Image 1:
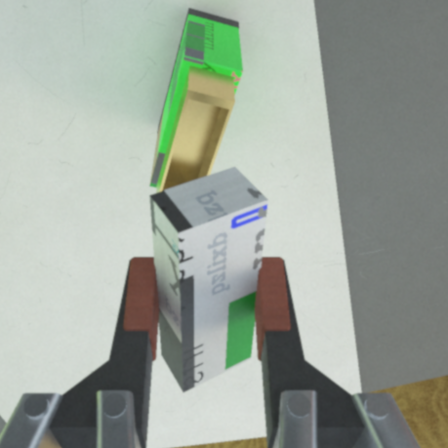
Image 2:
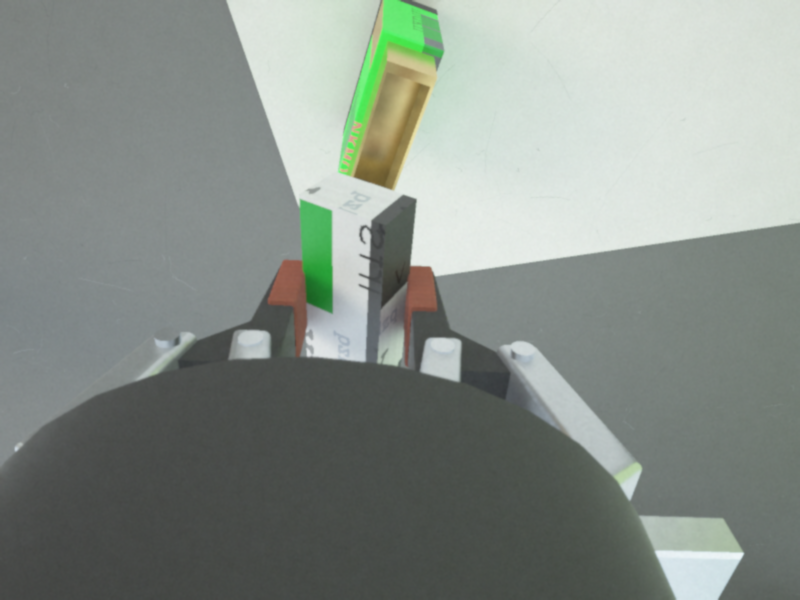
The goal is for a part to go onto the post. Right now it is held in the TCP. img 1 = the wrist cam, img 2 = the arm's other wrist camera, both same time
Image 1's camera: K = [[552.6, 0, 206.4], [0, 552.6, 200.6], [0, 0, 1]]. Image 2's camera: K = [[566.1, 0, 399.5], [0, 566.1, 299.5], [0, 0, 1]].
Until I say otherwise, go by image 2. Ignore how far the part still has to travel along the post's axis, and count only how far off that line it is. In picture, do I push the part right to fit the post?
Yes
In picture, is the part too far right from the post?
No
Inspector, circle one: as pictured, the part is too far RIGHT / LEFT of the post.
Left
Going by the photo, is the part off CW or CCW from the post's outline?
It's off 16° CCW.
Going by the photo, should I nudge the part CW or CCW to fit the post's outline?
Nudge it 16° CW.
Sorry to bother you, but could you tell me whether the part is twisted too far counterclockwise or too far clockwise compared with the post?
Counterclockwise
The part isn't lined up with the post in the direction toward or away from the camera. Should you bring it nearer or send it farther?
Nearer
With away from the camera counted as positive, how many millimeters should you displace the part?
-8.1 mm
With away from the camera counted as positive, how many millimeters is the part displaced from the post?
8.1 mm
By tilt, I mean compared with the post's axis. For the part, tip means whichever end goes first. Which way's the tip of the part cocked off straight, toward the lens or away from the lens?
Away
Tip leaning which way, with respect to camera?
Away from the camera.
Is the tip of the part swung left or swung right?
It's swung right.
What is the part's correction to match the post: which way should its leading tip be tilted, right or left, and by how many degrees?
Left, 30 degrees
